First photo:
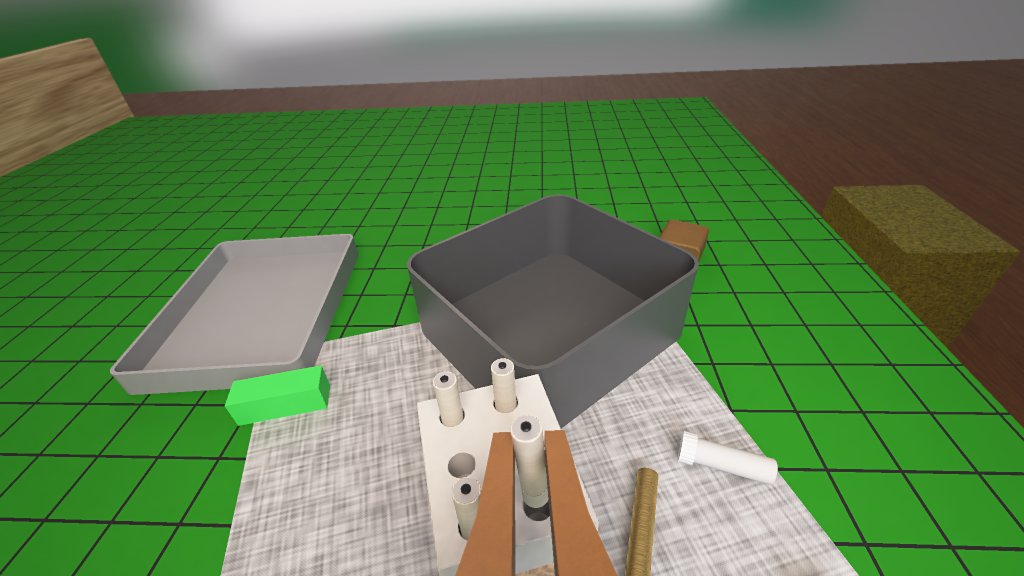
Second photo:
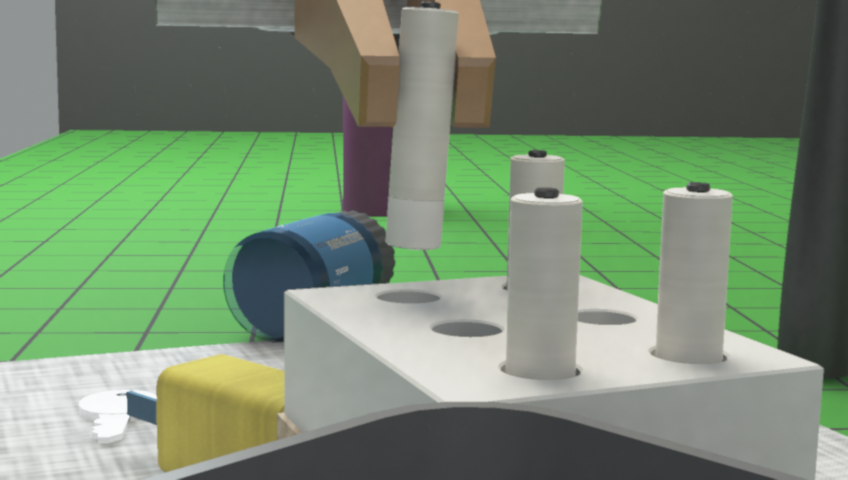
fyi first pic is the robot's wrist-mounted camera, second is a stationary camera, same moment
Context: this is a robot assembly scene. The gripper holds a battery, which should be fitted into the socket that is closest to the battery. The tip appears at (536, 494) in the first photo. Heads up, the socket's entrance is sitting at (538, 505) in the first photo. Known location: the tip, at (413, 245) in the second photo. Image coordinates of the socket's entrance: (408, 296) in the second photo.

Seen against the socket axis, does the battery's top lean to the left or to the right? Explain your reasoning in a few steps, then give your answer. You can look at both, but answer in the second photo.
Tip at (413, 245)
30 mm back along its center line: (424, 85)
If it were straight, that would be at (415, 85)
The difference has a component of 9.1 px to the right
At about 5.41 px/mm, that's 9.1 / 5.41 = 1.7 mm
Its top leans asin(1.7 / 30) = 3° that way, so its tip points to the left
So: right

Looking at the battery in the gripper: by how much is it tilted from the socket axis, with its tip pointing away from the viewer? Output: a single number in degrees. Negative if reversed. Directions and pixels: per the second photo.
-1
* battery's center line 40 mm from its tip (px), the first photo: (527, 434)
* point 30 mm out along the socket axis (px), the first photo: (537, 463)
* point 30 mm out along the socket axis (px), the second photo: (411, 137)
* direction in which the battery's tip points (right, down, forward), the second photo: [-0.07, 0.99, 0.15]
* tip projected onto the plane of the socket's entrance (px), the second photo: (412, 295)
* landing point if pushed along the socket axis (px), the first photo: (536, 507)
